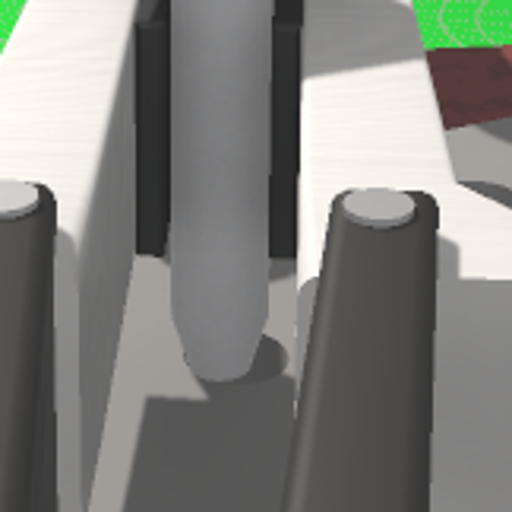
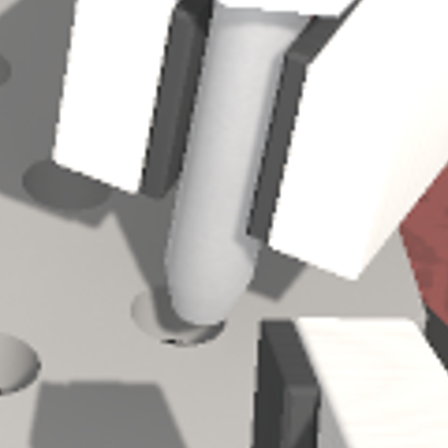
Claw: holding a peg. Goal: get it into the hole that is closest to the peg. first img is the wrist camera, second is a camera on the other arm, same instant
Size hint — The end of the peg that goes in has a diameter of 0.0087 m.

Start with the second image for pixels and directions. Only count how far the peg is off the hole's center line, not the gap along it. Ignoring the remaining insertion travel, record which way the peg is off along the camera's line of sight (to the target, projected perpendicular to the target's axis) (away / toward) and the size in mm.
Away, 1.5 mm

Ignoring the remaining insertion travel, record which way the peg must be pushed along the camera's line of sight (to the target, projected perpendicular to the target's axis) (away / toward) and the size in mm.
Toward, 1.5 mm

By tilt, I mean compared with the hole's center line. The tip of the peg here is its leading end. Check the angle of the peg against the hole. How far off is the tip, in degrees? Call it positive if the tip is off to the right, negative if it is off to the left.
-2°

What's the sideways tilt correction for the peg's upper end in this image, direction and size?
Left, 2°

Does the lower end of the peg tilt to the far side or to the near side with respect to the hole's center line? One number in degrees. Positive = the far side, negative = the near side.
1
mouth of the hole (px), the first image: (236, 356)
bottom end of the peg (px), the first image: (219, 364)
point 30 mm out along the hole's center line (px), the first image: (252, 49)
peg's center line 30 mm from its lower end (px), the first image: (222, 52)
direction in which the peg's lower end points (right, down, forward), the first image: [-0.02, 0.95, 0.32]
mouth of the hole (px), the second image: (178, 314)
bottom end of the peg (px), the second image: (200, 306)
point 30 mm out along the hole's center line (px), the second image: (220, 60)
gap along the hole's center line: 0.3 mm
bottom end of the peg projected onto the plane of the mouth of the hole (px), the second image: (200, 309)
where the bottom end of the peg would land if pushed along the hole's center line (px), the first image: (219, 367)

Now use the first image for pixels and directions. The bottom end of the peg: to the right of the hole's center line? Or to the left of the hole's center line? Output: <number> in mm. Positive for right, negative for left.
-1.5
